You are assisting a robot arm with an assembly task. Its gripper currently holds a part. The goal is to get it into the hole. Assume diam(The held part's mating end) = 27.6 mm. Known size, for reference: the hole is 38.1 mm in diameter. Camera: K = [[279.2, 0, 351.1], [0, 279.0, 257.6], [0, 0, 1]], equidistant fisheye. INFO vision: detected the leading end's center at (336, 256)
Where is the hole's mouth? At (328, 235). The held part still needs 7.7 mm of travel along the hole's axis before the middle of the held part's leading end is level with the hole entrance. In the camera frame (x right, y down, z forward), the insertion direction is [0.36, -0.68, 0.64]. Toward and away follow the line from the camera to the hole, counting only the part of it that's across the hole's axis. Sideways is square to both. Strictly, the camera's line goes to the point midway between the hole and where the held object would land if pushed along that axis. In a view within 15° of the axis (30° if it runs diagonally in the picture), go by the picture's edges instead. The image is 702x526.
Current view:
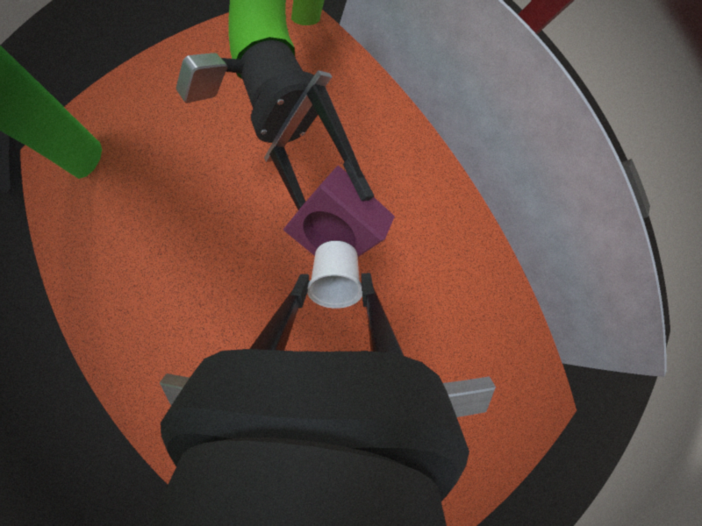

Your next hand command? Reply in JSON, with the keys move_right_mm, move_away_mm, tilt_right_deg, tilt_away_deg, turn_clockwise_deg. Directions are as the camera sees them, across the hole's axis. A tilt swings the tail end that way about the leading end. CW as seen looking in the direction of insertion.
{"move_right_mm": -11.6, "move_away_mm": -5.4, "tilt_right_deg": -19, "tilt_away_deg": 10, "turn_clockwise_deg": 0}
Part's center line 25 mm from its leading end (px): (335, 286)
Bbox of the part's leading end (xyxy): [315, 240, 357, 270]
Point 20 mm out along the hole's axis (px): (315, 255)
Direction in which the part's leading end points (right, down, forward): [-0.01, -0.72, 0.70]
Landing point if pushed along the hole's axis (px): (340, 248)
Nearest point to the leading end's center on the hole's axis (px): (323, 242)
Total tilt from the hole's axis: 22 degrees
